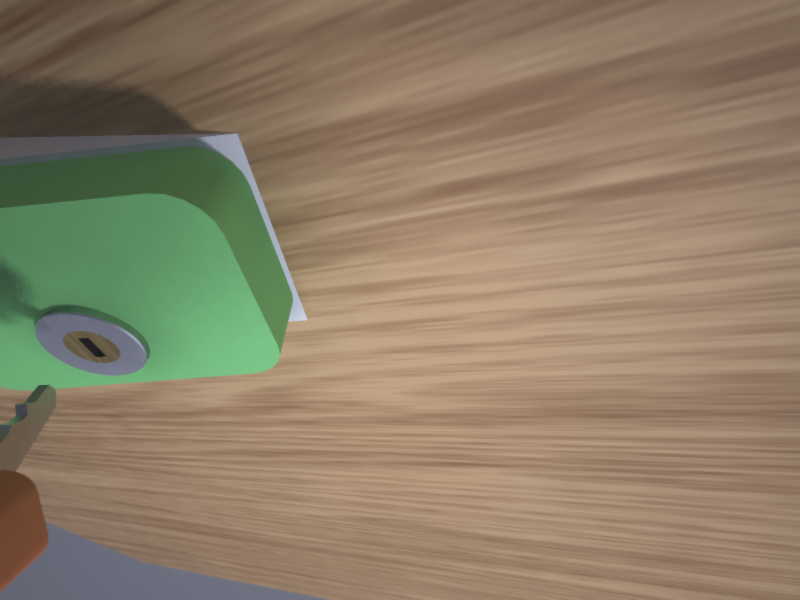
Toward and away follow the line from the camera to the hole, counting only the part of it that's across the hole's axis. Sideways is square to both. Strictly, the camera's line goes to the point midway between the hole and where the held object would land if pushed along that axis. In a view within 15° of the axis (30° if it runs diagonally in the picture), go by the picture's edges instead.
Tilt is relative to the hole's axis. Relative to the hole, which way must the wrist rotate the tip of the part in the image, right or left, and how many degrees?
Right, 2 degrees
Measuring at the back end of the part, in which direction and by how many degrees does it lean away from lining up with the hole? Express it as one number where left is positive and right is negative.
-2°
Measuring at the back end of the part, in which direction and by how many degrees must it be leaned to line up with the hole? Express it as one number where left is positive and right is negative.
+2°
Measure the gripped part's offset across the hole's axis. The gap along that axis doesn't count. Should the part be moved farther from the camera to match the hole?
Yes
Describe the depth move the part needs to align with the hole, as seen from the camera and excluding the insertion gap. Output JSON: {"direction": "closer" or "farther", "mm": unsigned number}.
{"direction": "farther", "mm": 2.2}
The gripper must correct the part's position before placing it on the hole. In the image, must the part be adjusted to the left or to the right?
To the right
